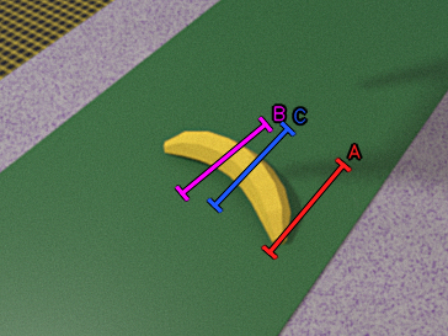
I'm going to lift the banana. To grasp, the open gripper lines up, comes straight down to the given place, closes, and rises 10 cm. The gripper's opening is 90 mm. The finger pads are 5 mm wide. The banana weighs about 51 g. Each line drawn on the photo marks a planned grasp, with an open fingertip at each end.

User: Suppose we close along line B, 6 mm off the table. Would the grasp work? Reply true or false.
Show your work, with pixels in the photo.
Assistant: Open fingertips: (182, 193) and (265, 124)
Way in: clear.
The fingers overlap it by 18 mm from their tips.
Width at the pads: 28 mm
Once gripped, the pads press on it about 5° from head-on.
Weight: about 51 g
Center of mass: (237, 170), 20 mm horizontally from the middle of where it's gripped
The pads can hold that.
Answer: true
